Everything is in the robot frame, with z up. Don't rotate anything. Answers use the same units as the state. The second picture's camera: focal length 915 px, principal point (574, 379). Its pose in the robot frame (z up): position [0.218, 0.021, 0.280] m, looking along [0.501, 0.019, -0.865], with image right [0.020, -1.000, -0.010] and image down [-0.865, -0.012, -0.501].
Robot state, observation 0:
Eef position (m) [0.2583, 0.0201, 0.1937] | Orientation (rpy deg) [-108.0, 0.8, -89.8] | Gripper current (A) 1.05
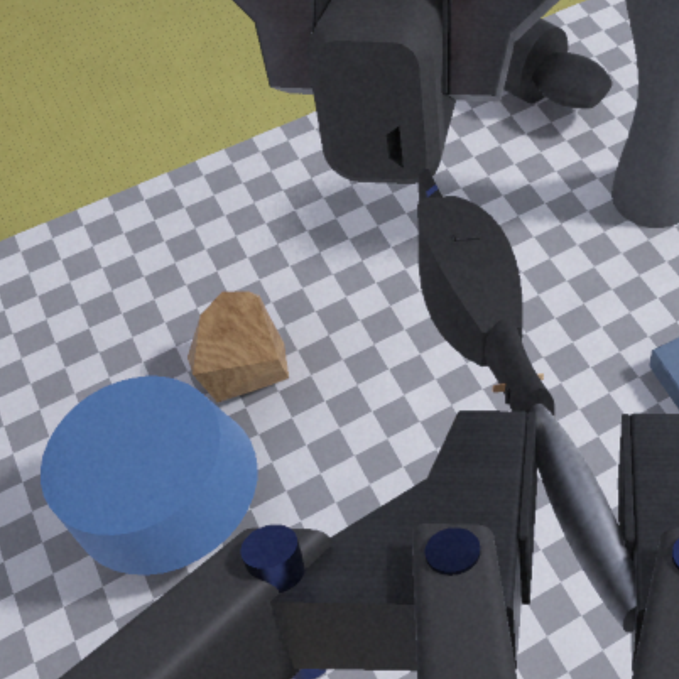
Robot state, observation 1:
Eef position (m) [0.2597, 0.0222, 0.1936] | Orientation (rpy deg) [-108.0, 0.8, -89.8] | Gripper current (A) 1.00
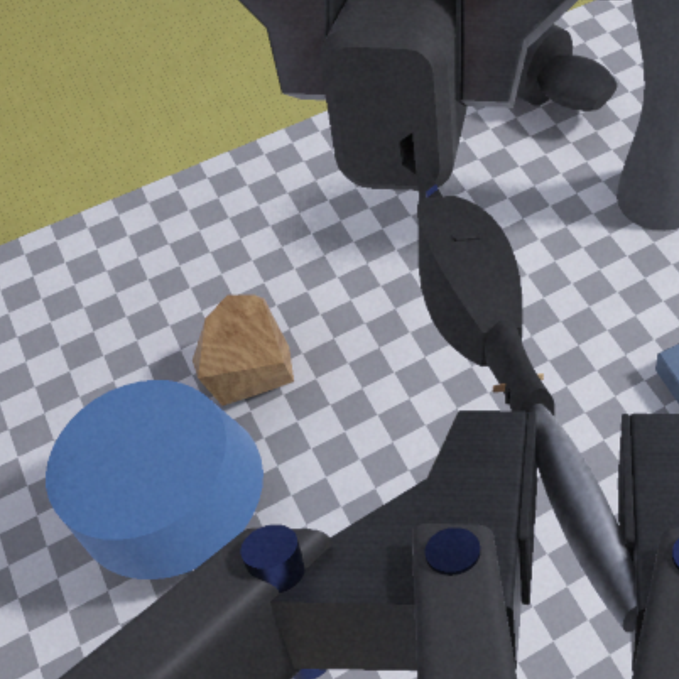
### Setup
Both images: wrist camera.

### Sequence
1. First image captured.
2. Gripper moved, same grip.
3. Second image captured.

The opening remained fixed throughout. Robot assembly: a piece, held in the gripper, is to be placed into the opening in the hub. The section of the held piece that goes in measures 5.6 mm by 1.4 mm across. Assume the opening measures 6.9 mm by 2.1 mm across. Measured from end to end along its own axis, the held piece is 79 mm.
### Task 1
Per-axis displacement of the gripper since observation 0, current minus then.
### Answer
[0.0014, 0.0021, -0.0001]
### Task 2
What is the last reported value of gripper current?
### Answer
1.00 A
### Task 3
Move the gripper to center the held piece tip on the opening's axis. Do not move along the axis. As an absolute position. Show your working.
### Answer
Now at [0.2597, 0.0222, 0.1936]
Move by [0.0011, 0.0019, 0.0035]
x: 0.2597 + 0.0011 = 0.2608
y: 0.0222 + 0.0019 = 0.0241
z: 0.1936 + 0.0035 = 0.1971
Final answer: [0.2608, 0.0241, 0.1971]
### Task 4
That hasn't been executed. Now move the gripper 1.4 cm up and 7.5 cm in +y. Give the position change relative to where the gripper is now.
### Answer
[0.0000, 0.0750, 0.0140]
